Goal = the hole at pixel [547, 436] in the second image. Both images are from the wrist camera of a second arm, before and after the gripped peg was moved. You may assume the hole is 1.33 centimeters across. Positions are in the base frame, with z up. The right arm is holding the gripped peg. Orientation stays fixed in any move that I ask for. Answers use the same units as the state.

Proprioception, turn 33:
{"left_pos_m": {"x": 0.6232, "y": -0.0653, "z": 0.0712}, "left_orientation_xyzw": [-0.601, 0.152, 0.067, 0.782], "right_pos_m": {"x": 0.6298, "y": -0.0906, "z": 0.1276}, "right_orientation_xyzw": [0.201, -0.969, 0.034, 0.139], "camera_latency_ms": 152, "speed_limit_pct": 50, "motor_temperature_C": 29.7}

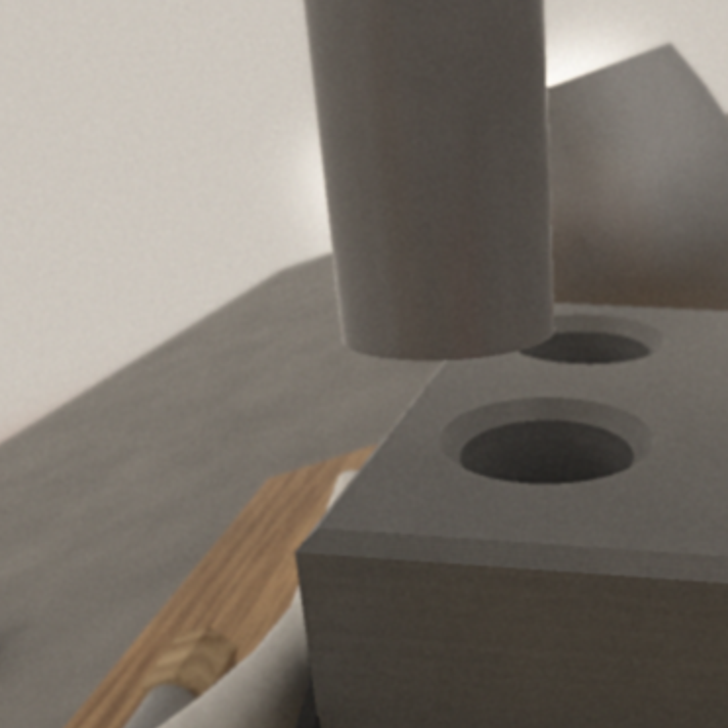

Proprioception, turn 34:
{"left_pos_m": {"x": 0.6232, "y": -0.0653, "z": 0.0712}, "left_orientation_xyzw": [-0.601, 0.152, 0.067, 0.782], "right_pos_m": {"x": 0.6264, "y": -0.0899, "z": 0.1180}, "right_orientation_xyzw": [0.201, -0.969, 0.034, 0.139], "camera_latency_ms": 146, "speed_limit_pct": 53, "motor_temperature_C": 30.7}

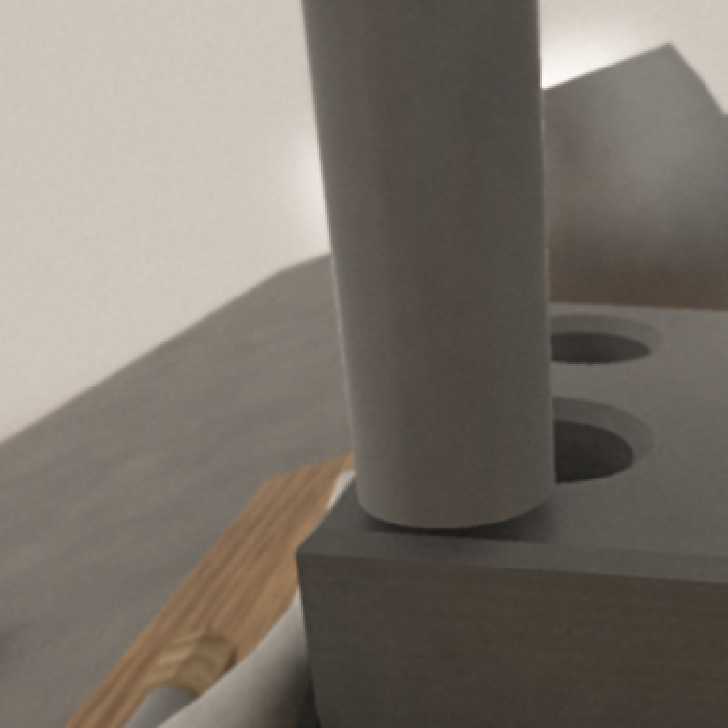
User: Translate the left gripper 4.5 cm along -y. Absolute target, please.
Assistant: {"x": 0.6232, "y": -0.1103, "z": 0.0712}

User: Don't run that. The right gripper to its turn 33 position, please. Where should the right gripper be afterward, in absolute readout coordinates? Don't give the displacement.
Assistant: {"x": 0.6298, "y": -0.0906, "z": 0.1276}
